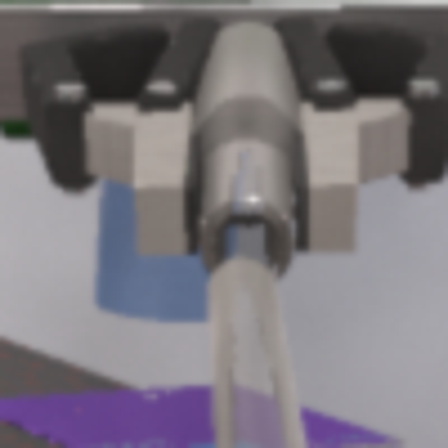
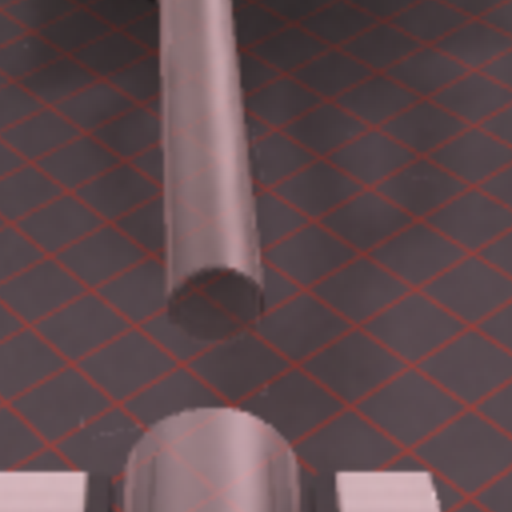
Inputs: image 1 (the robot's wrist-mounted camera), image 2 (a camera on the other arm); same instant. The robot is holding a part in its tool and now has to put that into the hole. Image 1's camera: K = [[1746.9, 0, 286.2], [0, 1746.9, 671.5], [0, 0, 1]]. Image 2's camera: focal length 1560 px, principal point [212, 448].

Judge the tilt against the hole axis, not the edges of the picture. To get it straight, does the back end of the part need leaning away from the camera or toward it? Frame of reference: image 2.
Away from the camera
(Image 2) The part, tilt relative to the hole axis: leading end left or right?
right
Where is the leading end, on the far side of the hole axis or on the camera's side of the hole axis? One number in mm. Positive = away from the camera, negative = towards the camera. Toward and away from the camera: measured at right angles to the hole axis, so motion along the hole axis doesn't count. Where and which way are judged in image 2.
-1.4
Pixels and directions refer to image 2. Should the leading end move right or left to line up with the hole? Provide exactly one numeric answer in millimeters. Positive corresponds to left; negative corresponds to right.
0.4
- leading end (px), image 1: [242, 292]
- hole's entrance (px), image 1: [246, 246]
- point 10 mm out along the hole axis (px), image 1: [246, 269]
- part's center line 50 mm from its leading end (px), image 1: [257, 420]
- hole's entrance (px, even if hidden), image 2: [211, 475]
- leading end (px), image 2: [216, 307]
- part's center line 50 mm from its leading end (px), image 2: [199, 61]
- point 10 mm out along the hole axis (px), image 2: [211, 404]
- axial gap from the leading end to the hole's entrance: 23.8 mm
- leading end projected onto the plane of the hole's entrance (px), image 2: [216, 461]
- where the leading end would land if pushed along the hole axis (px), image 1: [243, 236]
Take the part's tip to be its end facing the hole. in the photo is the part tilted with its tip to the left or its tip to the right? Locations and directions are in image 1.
left
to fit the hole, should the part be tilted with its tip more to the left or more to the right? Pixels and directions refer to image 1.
right
